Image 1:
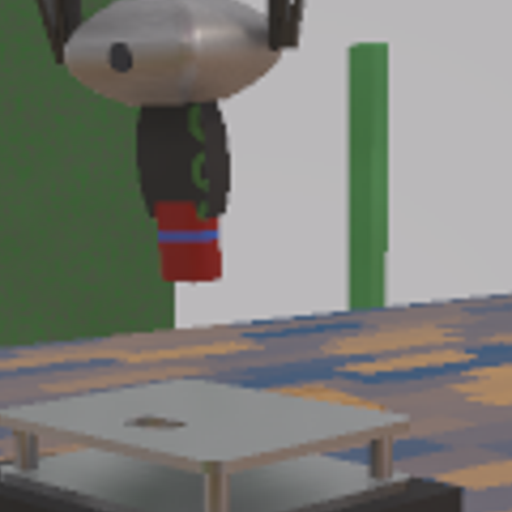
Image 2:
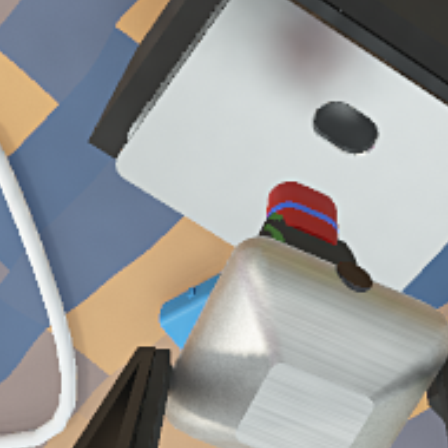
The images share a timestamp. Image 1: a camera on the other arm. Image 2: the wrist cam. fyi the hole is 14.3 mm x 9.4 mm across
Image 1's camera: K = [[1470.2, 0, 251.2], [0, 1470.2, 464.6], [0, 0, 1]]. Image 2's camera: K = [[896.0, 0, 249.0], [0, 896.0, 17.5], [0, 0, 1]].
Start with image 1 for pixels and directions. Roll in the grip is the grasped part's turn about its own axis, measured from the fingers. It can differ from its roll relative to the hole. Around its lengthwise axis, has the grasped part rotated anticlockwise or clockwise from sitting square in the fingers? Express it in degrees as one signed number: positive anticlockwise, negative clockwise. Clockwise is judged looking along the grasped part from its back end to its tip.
-26
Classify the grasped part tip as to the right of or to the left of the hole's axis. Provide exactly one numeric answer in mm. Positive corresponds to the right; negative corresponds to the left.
8.0
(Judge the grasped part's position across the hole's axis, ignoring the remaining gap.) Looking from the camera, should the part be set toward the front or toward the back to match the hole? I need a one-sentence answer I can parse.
It should be set toward the back.
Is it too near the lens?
Yes
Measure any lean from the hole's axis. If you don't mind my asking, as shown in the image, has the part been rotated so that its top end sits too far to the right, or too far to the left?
Its top end sits 3° too far to the left.
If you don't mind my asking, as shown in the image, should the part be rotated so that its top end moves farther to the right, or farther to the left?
Its top end should move 3° farther to the right.
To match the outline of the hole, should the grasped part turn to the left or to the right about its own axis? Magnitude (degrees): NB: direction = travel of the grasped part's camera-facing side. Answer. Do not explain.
left, 10°
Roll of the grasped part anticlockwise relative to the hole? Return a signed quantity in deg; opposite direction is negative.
10
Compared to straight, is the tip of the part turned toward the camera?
No
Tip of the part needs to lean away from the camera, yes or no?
No
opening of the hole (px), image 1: [155, 422]
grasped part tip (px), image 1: [191, 279]
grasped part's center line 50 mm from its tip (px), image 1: [171, 12]
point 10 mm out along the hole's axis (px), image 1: [153, 373]
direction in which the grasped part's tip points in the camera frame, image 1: [0.06, 0.96, 0.27]
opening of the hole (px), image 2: [345, 129]
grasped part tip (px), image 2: [302, 205]
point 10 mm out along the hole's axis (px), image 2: [346, 152]
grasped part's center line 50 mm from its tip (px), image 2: [303, 403]
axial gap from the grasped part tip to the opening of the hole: 28.7 mm
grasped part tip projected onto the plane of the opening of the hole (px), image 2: [307, 129]
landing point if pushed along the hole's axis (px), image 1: [195, 422]
